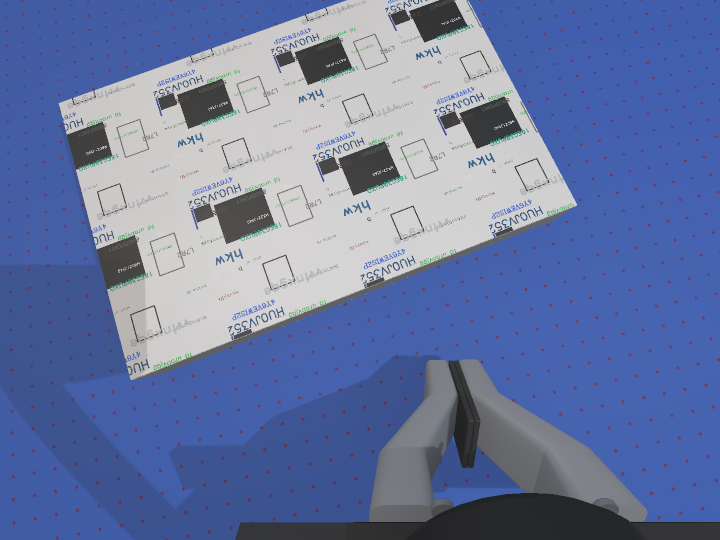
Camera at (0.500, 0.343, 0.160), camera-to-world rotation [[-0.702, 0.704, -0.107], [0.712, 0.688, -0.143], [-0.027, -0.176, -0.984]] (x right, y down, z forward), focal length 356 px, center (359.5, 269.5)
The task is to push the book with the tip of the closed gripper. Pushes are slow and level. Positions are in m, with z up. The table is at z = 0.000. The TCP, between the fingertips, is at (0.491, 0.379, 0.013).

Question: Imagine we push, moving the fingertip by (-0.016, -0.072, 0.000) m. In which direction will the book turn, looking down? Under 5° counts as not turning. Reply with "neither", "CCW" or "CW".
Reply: neither
